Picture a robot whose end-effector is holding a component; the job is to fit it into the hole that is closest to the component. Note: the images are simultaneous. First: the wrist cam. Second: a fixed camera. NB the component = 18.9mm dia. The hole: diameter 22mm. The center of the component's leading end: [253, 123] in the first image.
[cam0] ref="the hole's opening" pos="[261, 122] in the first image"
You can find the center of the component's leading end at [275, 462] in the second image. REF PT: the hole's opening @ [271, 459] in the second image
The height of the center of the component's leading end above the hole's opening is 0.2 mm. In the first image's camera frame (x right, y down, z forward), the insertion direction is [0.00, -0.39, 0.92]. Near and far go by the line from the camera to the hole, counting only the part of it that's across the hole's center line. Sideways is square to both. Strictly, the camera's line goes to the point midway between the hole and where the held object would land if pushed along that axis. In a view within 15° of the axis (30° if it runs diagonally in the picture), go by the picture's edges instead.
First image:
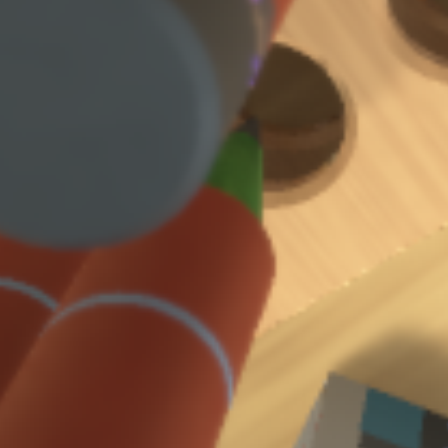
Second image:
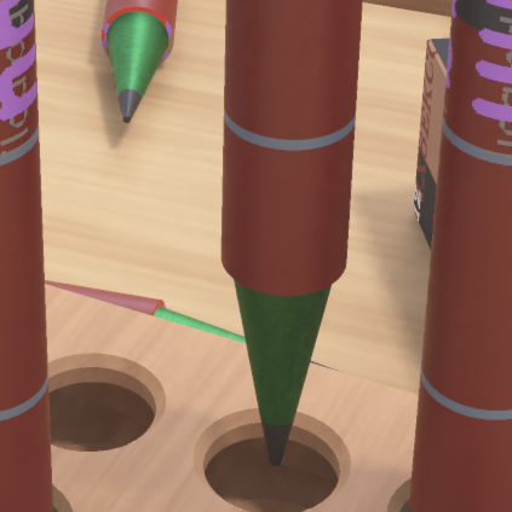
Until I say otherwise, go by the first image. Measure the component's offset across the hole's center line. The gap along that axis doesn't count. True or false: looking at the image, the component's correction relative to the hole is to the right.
True
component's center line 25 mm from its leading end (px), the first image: [216, 201]
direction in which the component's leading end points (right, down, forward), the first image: [0.00, -0.39, 0.92]
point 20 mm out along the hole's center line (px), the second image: [275, 361]
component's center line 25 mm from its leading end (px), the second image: [280, 338]
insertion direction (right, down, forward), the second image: [0.01, 0.87, 0.49]
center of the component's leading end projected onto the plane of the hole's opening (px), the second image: [275, 462]
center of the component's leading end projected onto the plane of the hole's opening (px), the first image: [253, 122]
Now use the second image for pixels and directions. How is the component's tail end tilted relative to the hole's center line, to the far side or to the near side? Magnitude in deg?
0 degrees
